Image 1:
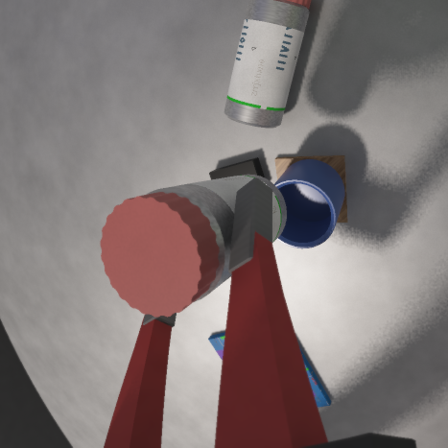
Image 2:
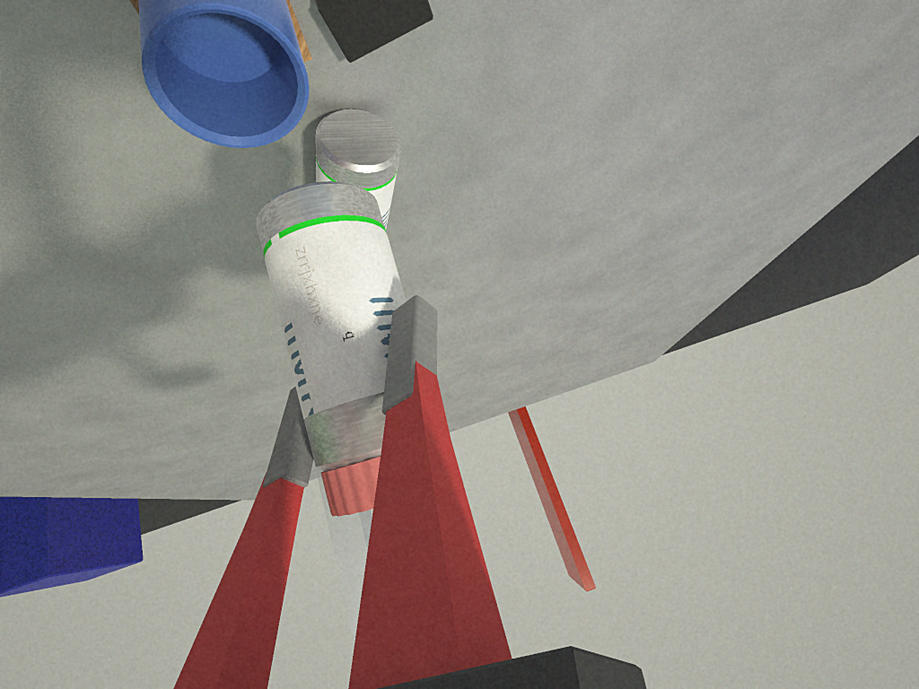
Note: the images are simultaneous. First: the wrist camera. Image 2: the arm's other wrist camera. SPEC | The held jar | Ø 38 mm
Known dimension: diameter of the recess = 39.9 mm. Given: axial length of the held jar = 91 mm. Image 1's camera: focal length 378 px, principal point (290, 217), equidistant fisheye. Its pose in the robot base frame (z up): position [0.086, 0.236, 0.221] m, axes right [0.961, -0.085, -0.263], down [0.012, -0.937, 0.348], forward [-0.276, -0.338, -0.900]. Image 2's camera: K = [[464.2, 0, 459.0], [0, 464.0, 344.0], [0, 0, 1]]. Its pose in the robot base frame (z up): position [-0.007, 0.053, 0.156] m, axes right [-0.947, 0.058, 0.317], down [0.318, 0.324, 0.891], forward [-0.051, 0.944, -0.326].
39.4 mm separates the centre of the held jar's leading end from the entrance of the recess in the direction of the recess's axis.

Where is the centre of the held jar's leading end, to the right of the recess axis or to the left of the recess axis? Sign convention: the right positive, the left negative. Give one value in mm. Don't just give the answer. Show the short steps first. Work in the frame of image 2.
Leading end at (318, 211), recess at (232, 86)
Gap along the axis ≈ 39.4 mm
Pushed straight in, it lands at (297, 128)
Its miss has a component of 55.2 px to the right
Scale that way ≈ 3.18 px/mm
Offset = 55.2 / 3.18 = 17.4 mm
So: +17.4
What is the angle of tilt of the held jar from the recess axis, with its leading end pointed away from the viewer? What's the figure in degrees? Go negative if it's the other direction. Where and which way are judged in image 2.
-16
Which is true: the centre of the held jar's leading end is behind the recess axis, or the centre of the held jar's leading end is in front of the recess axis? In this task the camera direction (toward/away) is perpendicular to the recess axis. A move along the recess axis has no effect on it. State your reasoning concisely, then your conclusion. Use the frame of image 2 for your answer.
Image 2: leading end at (318, 211), recess at (232, 86)
Image 1: leading end at (251, 211), recess at (298, 215)
Let g be the gap along the axis, d the offset away from image 2's camera, and s the offset to the right in image 2
s ≈ 17.4 mm
In image 2 it looks 34.2 mm out along the axis: 0.55 g + 0.83 d - 0.07 s = 34.2
In image 1 it looks 9.8 mm out along the axis: 0.49 g - 0.84 d + 0.25 s = 9.8
Solving: g = 39.5 mm, d = 16.5 mm
So: behind
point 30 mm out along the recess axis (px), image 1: (284, 239)
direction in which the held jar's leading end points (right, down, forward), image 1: [0.24, -0.16, 0.96]
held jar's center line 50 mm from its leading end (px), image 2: (357, 360)
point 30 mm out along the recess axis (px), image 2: (243, 152)
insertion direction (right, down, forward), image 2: [-0.31, -0.86, 0.41]
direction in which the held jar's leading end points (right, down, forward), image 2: [-0.28, -0.95, 0.14]
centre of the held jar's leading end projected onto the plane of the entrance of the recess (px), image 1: (274, 184)
